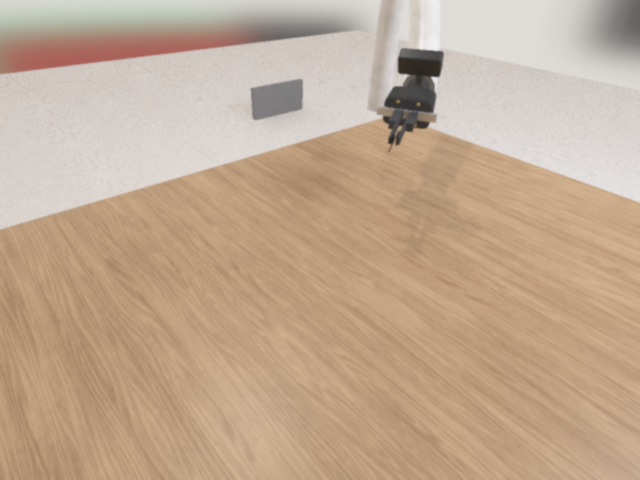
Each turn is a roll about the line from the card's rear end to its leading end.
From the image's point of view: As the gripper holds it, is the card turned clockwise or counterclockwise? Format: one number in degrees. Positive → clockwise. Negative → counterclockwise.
+17

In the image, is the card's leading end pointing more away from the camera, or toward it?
Toward

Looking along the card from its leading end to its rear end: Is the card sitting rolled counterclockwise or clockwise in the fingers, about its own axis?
Clockwise
